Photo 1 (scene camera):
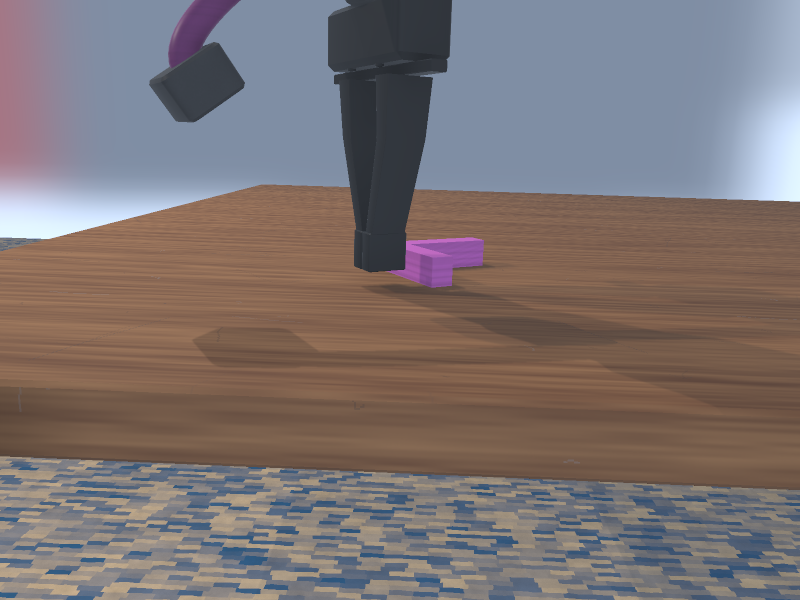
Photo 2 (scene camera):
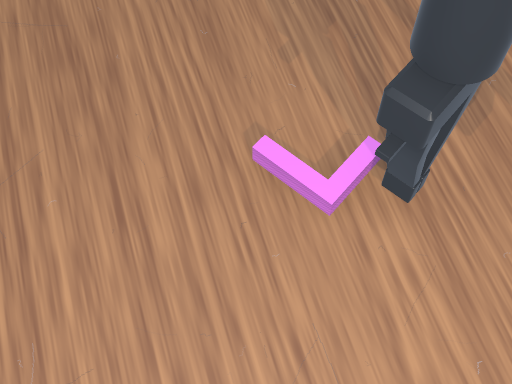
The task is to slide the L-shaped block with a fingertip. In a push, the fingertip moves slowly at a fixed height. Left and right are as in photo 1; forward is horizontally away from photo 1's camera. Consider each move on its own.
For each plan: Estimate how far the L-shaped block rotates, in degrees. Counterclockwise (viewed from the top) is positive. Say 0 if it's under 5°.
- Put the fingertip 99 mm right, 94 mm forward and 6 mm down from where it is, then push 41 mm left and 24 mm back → 0
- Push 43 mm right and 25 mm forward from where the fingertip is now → 29
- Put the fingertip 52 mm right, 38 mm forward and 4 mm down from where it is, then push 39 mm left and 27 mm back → -26
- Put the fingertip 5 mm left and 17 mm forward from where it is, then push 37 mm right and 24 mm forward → 6
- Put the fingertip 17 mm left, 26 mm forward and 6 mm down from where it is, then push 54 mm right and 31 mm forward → 0
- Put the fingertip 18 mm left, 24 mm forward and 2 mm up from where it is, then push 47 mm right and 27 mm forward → 0
